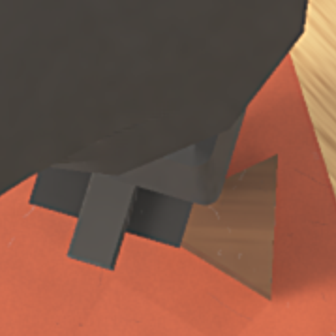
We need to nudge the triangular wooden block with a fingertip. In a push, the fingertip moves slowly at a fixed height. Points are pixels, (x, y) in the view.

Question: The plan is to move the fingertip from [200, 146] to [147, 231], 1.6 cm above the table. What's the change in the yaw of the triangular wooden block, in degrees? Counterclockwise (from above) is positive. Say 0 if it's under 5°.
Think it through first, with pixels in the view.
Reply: In the view, it goes mostly down.
The center of mass is at [232, 227].
The push's line passes left of the center of mass.
Pushing down, left of the center of mass, turns it counterclockwise.
Answer: 23
